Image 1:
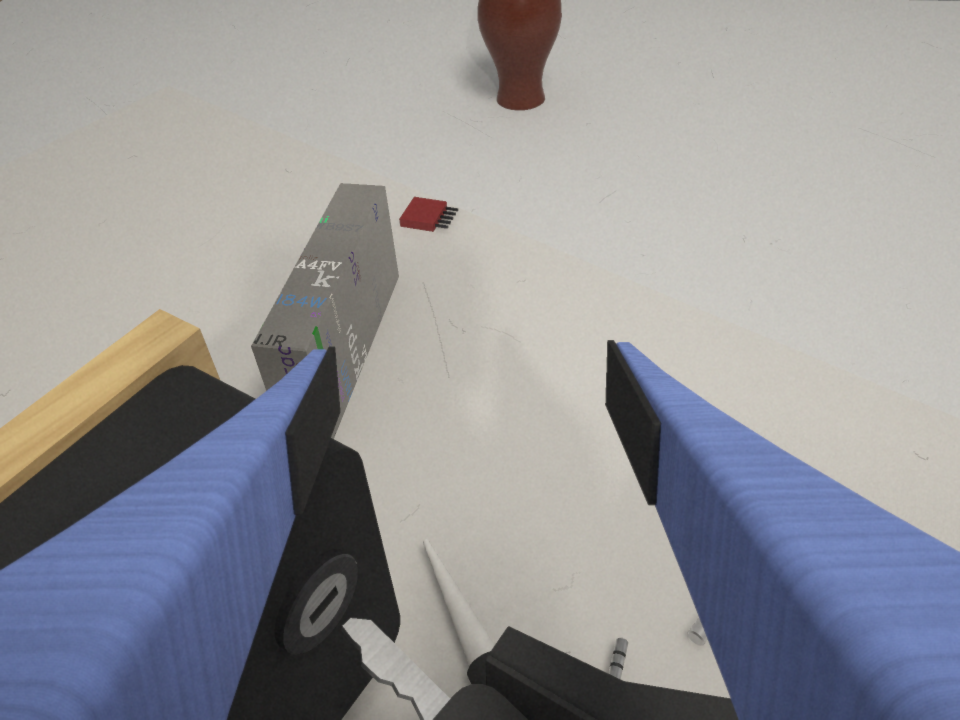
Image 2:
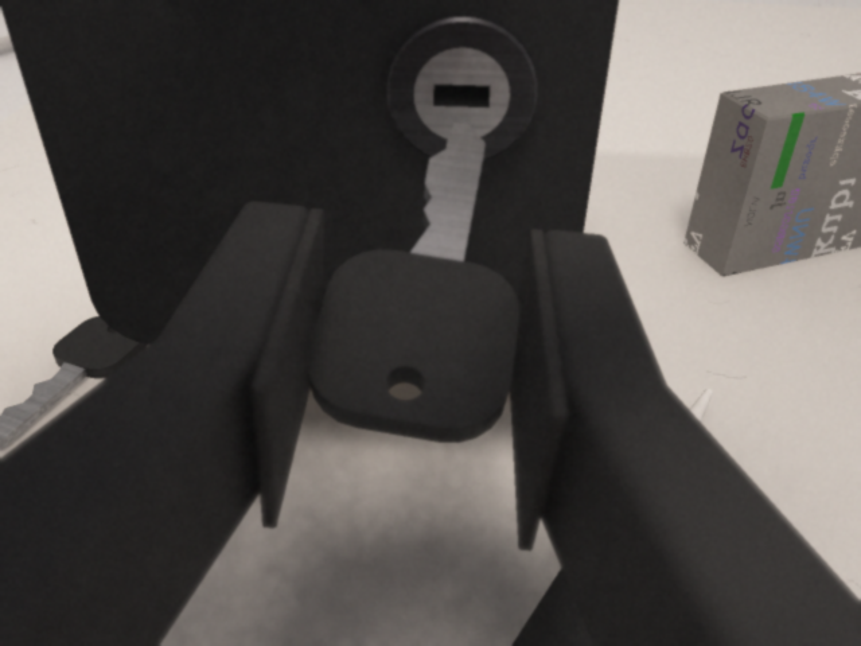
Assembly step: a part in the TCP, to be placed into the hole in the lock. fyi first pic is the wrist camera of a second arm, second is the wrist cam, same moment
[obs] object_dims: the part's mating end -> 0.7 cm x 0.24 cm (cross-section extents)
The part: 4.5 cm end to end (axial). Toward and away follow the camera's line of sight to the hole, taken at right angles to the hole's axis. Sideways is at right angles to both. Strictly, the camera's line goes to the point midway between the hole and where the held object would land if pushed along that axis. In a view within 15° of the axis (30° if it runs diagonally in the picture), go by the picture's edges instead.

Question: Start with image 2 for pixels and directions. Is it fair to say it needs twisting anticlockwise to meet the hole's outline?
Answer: Yes
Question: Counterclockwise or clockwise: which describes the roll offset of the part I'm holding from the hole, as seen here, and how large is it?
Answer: Clockwise, 4.0°.
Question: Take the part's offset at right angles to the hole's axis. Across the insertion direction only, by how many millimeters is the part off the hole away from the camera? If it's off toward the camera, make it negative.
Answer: +3 mm
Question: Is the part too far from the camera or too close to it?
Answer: Too far from the camera, by 3 mm.
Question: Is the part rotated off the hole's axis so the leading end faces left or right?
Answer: right
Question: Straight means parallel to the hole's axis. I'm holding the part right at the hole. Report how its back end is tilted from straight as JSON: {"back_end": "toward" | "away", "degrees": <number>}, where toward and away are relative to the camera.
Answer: {"back_end": "away", "degrees": 17.3}
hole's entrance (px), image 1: (323, 605)
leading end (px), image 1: (345, 624)
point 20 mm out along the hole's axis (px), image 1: (408, 658)
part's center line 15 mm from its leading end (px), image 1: (402, 681)
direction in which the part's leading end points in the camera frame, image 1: [-0.74, -0.62, 0.25]
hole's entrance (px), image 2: (461, 95)
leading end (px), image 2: (461, 130)
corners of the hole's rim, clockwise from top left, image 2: (433, 83), (490, 85), (489, 107), (433, 106)
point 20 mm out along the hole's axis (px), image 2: (459, 161)
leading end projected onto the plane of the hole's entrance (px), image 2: (461, 117)
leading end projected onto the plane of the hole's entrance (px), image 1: (327, 612)
